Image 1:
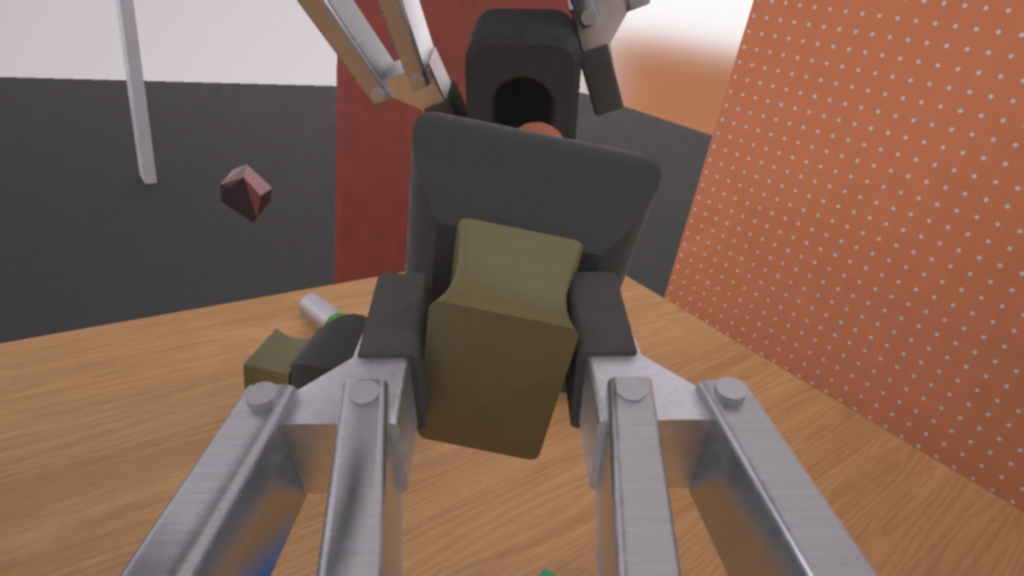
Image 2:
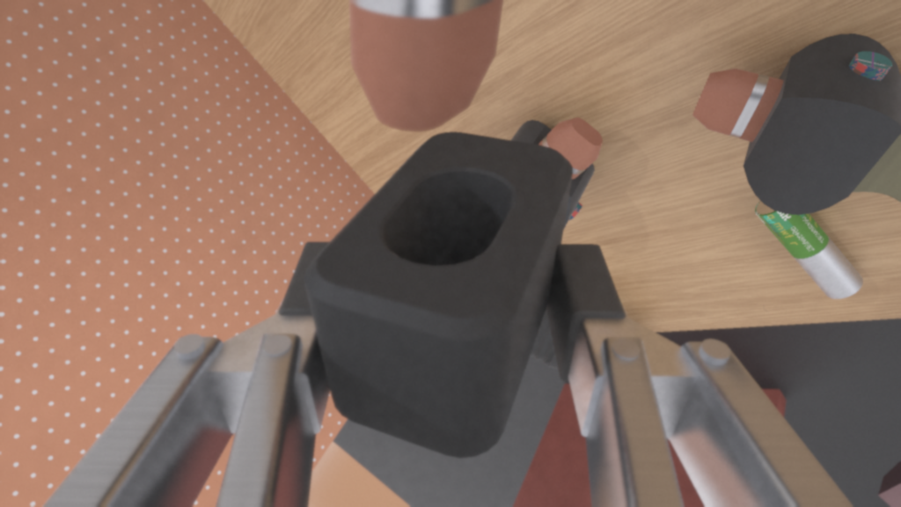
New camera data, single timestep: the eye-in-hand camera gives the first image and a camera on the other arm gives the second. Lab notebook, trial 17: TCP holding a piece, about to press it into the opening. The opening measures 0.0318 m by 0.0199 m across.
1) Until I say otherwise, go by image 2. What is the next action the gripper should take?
Tilt the piece's rear end 5.3° left, pivoting on its tip. Roll it 8.6° counterclockwise, as seen from its rear end. Shift the piece 4.2 mm right and 1.8 mm closer to the camera. Then slide it straight in.
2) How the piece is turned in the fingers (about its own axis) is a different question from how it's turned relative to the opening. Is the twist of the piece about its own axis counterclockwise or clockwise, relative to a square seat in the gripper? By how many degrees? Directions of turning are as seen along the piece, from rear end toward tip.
8.4° clockwise
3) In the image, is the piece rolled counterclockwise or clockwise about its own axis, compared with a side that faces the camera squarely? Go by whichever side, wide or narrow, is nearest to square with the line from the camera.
clockwise
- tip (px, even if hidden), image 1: x=536, y=153
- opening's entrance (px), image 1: x=522, y=127
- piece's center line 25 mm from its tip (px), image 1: x=527, y=197
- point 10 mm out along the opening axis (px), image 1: x=521, y=140
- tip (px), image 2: x=424, y=107
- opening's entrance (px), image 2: x=451, y=210
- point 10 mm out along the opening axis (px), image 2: x=450, y=161
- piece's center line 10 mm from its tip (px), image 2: x=428, y=46
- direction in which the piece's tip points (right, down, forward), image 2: [-0.09, 0.78, 0.62]
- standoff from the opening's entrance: 19.1 mm
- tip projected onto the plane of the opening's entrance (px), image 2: x=428, y=205
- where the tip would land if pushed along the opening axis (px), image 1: x=536, y=127
